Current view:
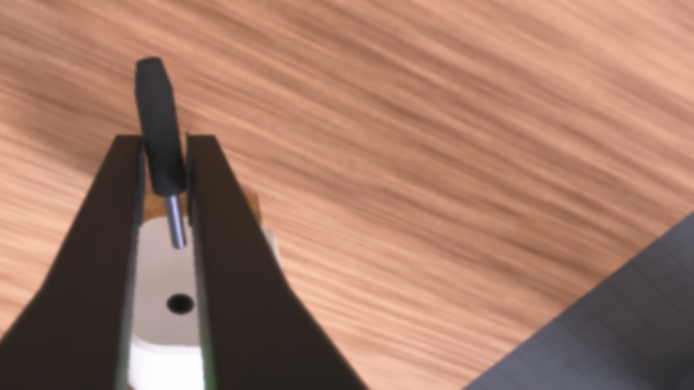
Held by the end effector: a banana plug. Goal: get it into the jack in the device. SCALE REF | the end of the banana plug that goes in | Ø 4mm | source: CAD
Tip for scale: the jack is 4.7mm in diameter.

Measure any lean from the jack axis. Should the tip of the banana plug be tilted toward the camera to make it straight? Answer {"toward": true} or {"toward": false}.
{"toward": false}
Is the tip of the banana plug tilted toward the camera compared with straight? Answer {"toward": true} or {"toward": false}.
{"toward": true}
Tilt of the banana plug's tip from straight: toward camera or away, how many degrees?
Toward, 6°
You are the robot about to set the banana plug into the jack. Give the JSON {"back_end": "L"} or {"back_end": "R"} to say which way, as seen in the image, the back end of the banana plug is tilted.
{"back_end": "L"}
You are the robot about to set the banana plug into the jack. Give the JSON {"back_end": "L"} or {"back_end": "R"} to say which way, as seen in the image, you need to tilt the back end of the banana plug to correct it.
{"back_end": "R"}
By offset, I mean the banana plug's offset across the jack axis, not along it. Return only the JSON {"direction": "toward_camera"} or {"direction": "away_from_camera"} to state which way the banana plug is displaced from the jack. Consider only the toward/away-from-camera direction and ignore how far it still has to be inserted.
{"direction": "away_from_camera"}
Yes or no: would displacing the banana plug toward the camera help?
Yes
